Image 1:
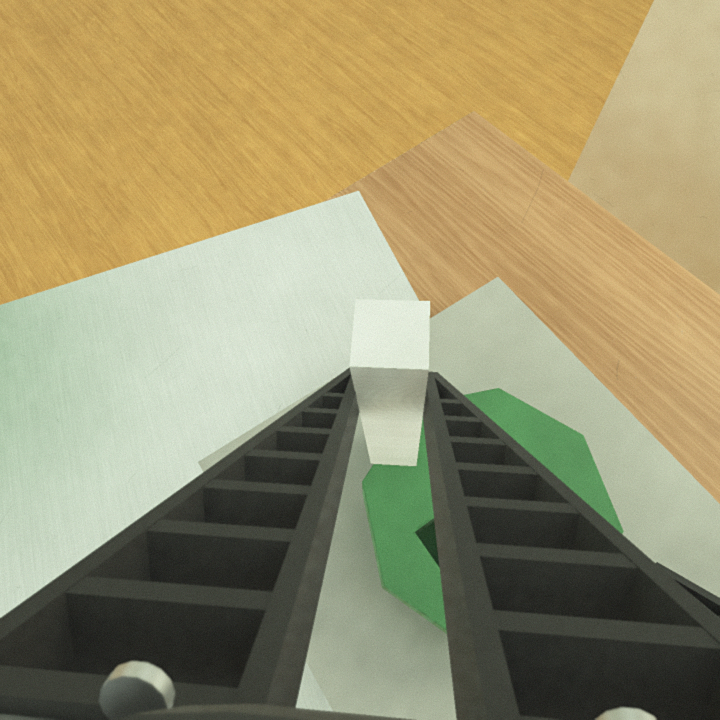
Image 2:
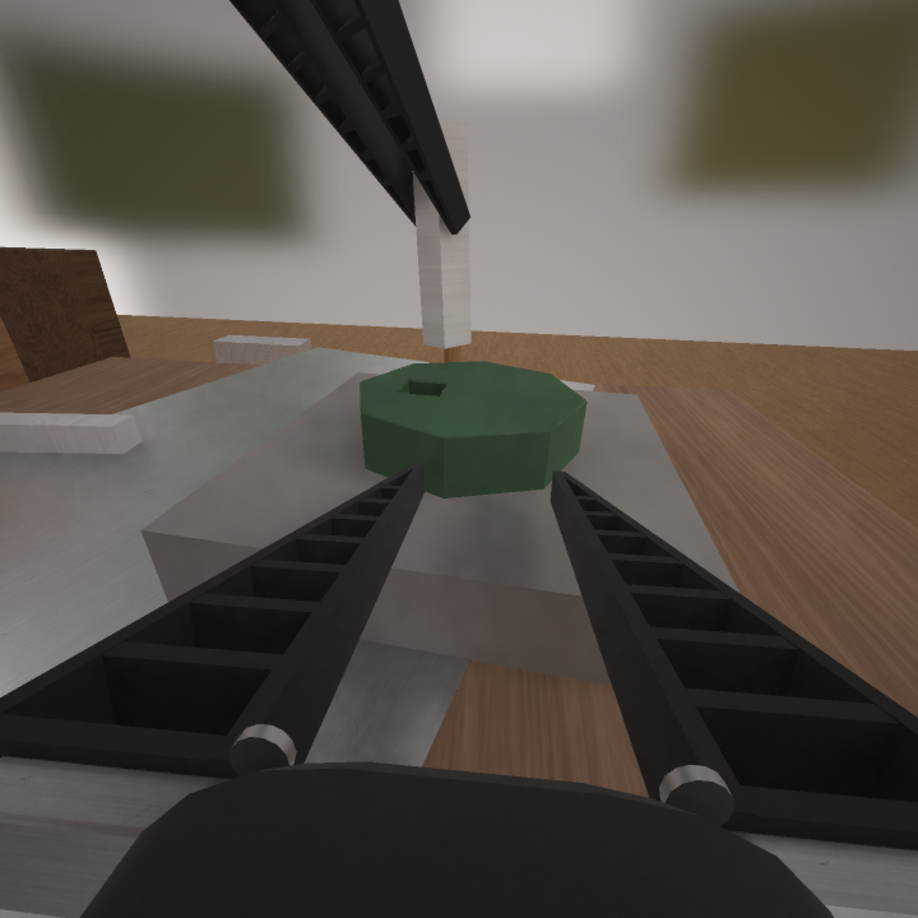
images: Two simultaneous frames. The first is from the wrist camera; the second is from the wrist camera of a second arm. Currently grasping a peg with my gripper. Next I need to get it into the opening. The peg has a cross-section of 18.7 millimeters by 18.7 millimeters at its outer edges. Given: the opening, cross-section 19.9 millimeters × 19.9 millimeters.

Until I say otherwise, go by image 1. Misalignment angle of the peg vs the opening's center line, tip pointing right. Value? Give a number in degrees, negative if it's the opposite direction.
3
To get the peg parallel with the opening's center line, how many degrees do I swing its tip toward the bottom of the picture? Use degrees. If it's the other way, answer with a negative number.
1
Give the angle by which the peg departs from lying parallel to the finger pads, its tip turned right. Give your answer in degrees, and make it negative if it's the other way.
2
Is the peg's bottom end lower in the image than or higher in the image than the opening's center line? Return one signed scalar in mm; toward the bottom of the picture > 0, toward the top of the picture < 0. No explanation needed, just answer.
-37
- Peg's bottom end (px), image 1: (394, 442)
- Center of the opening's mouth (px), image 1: (449, 538)
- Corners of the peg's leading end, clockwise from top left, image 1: (373, 420), (417, 422), (416, 466), (370, 463)
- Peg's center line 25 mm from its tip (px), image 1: (393, 424)
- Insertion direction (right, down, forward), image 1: [0.01, 0.44, 0.90]
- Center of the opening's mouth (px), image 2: (422, 387)
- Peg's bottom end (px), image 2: (447, 343)
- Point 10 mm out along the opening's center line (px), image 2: (422, 366)
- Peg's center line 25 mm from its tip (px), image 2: (445, 295)
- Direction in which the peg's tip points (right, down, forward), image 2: [0.03, 0.90, 0.43]
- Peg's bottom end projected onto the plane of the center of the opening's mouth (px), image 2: (447, 364)
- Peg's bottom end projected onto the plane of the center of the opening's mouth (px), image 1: (393, 450)
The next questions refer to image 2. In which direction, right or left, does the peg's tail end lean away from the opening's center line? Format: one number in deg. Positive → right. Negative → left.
-3
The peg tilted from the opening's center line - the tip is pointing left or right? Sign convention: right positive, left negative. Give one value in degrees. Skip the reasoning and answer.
3
